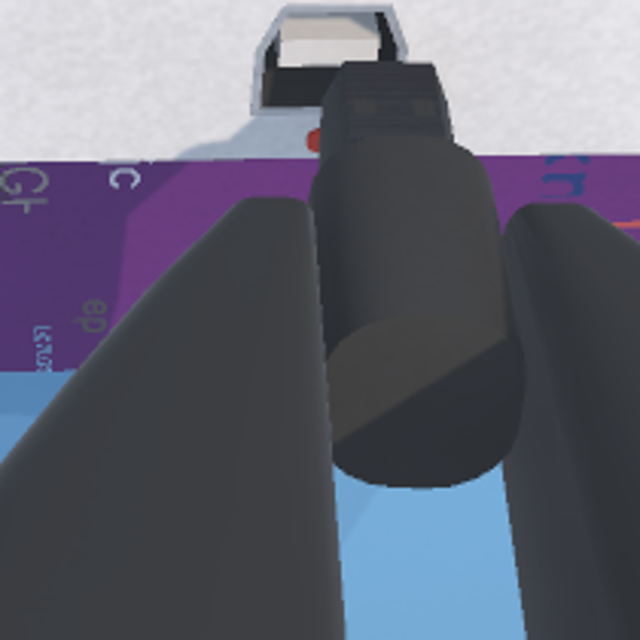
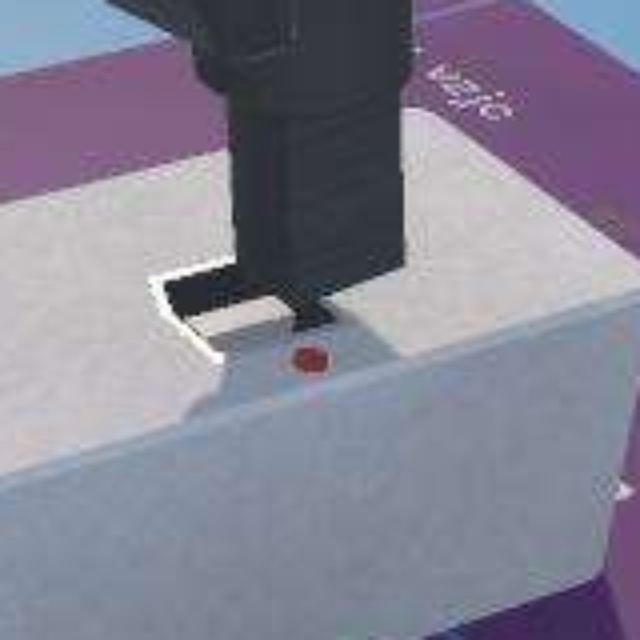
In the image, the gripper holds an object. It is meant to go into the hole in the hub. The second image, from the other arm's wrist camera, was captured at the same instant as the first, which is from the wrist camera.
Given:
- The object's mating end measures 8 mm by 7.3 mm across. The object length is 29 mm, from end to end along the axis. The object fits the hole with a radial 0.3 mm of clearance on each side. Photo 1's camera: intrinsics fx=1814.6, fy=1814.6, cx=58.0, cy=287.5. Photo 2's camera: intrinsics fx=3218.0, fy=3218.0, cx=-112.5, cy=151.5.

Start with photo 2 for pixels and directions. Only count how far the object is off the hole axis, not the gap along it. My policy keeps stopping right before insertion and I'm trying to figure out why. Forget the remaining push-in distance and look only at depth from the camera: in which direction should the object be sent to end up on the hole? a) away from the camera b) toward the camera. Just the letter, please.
b
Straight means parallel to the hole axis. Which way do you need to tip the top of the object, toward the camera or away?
toward
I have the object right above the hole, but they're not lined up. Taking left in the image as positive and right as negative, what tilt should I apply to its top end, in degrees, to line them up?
-9°
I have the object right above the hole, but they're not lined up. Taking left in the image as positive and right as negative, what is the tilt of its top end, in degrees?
9°
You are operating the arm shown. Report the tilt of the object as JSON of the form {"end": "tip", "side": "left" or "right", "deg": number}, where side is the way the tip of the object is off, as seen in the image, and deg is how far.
{"end": "tip", "side": "right", "deg": 9}
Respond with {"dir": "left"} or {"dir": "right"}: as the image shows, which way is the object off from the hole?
{"dir": "right"}
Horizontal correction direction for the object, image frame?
left
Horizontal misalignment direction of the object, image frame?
right
